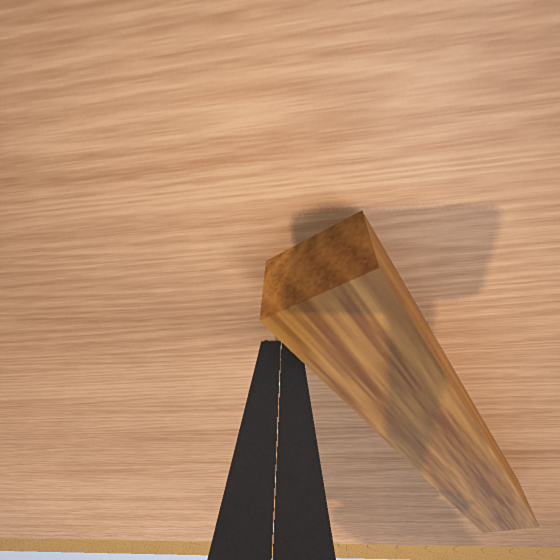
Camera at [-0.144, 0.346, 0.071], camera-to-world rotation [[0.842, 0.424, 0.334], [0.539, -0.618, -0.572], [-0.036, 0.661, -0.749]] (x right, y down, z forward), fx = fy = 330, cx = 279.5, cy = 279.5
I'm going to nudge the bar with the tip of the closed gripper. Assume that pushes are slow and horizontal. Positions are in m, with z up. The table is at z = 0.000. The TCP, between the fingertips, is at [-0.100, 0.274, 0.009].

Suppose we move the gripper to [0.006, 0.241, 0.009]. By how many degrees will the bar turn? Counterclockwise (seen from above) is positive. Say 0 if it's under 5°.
0
